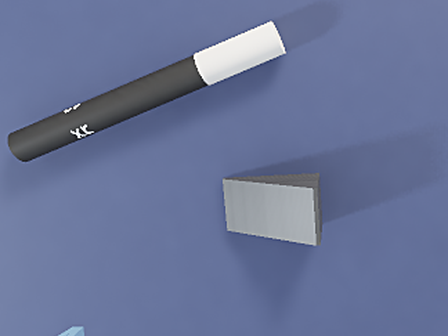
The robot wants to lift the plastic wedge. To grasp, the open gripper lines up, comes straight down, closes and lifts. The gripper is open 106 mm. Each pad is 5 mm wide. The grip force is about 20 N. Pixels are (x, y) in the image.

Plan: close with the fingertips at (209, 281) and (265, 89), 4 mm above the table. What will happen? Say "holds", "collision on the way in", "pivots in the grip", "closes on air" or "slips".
slips
